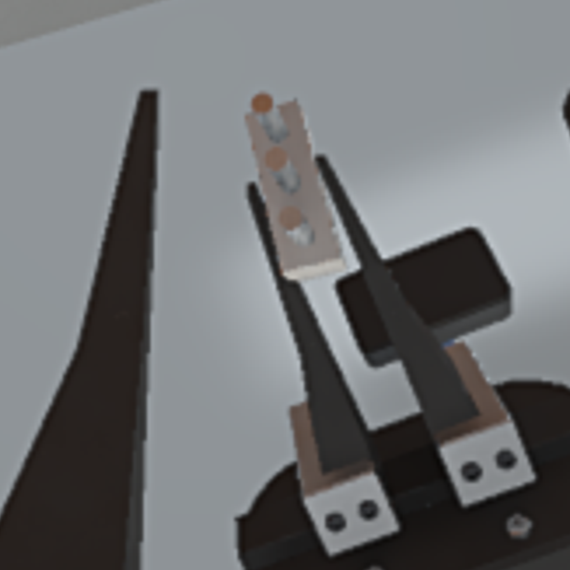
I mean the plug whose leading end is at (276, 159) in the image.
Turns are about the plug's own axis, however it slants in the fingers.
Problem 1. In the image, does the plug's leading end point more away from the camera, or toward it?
Toward
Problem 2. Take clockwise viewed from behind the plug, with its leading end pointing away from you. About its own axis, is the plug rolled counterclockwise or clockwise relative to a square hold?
Counterclockwise
